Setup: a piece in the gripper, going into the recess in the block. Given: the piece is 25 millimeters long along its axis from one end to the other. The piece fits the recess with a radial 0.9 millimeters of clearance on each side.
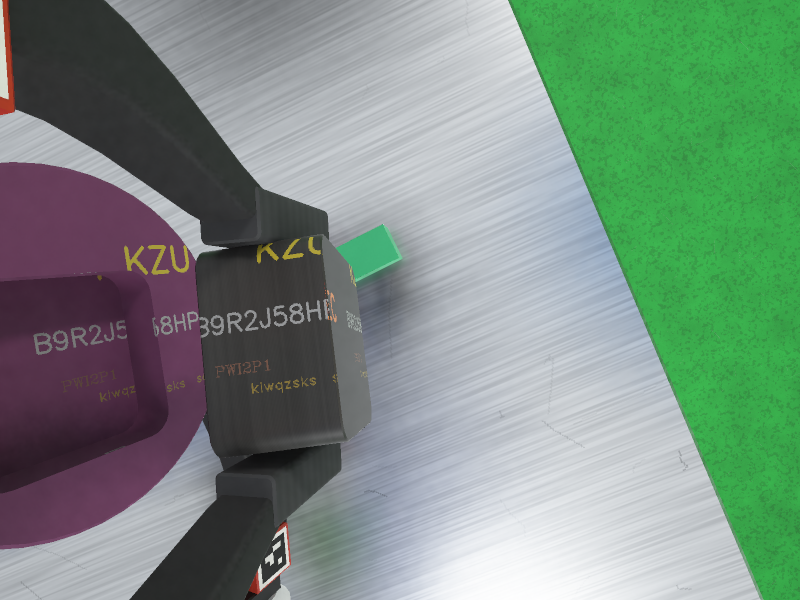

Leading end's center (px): (243, 354)
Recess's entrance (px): (75, 368)
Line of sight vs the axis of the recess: 28°
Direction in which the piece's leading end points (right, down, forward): [-0.99, 0.14, 0.05]

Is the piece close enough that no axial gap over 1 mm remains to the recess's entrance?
No
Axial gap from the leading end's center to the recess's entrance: 3.20 cm
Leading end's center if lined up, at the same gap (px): (168, 368)
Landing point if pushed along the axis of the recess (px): (153, 356)

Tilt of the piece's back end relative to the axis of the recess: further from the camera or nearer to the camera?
Further

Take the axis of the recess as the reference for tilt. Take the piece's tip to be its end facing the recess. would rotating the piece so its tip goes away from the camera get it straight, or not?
yes

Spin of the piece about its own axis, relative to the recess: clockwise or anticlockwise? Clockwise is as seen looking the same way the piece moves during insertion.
Clockwise

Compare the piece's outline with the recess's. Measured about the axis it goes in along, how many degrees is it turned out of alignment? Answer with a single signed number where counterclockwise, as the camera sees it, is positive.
-11 degrees

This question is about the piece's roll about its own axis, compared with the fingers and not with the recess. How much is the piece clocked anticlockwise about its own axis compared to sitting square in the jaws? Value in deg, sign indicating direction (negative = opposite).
-8

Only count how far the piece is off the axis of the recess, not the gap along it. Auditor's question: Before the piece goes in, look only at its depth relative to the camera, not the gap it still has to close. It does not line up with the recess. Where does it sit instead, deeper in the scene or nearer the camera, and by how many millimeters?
Deeper in the scene, 19.2 mm

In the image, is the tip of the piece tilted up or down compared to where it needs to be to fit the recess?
down

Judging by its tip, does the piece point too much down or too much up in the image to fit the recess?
down

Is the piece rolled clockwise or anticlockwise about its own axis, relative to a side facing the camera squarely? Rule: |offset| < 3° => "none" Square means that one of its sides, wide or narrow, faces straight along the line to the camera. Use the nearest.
Clockwise
